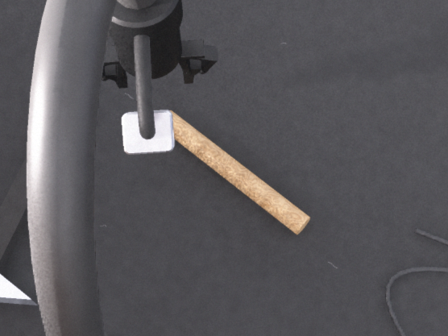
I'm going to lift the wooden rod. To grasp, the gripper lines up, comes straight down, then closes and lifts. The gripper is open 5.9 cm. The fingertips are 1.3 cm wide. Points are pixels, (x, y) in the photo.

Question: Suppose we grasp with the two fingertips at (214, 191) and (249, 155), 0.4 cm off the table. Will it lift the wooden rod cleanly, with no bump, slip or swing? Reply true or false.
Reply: true
